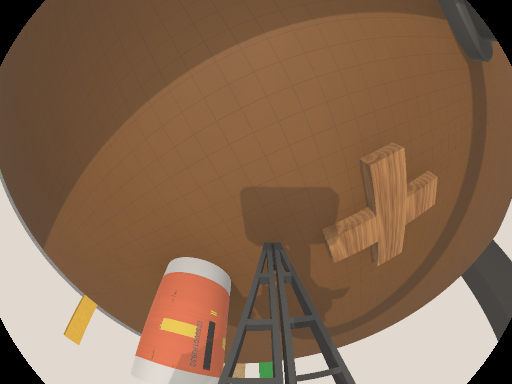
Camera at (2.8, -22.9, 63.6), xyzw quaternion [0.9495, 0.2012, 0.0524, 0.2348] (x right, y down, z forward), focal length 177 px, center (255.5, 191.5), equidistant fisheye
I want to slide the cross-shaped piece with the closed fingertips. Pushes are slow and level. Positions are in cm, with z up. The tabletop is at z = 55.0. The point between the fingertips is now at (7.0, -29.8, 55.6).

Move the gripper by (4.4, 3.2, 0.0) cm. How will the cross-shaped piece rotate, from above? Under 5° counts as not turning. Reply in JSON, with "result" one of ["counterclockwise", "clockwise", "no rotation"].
{"result": "no rotation"}
